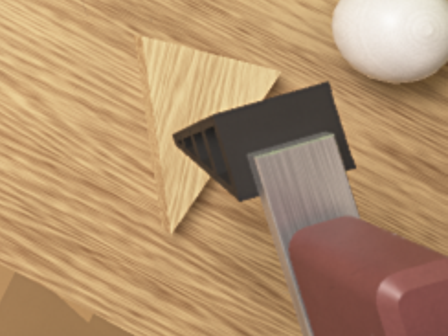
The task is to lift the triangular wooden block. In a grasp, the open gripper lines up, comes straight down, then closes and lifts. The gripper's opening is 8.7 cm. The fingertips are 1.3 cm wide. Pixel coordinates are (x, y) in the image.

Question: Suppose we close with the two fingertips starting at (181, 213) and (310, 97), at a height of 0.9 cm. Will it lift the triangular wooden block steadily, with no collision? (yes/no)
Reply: no
